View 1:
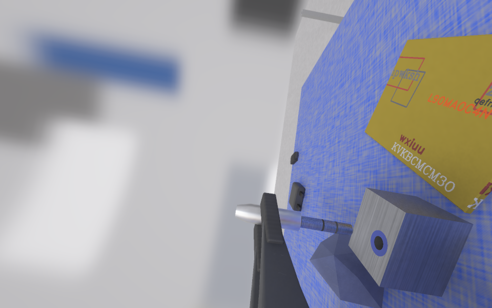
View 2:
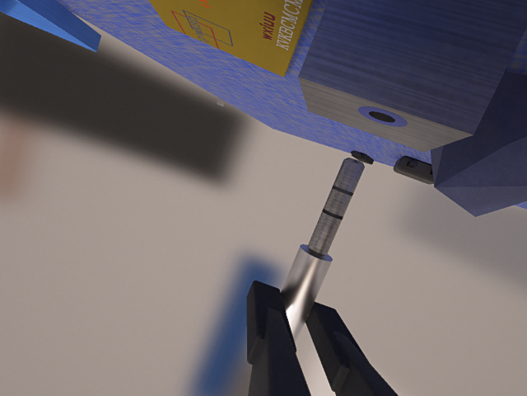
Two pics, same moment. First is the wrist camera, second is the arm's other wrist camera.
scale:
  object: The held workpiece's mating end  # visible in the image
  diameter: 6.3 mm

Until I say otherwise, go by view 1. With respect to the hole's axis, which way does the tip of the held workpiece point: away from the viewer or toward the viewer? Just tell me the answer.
toward
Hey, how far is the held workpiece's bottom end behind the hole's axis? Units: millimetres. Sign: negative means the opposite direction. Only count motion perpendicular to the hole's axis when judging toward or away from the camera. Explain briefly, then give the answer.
View 1: tip at (351, 230), hole at (378, 242)
View 2: tip at (355, 160), hole at (381, 116)
Let g be the gap along the axis, d the offset away from view 1's camera, and s the offset downward in view 1
s ≈ -4.3 mm
In view 1 it looks 12.7 mm out along the axis: 0.81 g + 0.58 d + 0.01 s = 12.7
In view 2 it looks 13.2 mm out along the axis: 0.97 g + 0.24 d - 0.11 s = 13.2
Solving: g = 11.7 mm, d = 5.6 mm
Answer: 5.6
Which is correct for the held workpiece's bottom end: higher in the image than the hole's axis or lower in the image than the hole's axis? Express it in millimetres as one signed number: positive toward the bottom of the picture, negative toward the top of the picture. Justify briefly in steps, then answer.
Tip at (351, 230), hole at (378, 242)
Gap along the axis ≈ 12.0 mm
Pushed straight in, it lands at (372, 233)
Its miss has a component of 8.3 px toward the top of the picture
Scale that way ≈ 1.95 px/mm
Offset = 8.3 / 1.95 = 4.3 mm
Answer: -4.3
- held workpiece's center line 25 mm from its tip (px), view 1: (307, 222)
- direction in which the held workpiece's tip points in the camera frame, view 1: [0.99, 0.16, 0.00]
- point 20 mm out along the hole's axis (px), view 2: (350, 187)
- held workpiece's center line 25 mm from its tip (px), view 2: (322, 237)
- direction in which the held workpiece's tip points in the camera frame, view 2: [0.35, -0.92, -0.15]
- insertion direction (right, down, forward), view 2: [0.37, -0.92, -0.13]
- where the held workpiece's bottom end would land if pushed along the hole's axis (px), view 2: (373, 120)
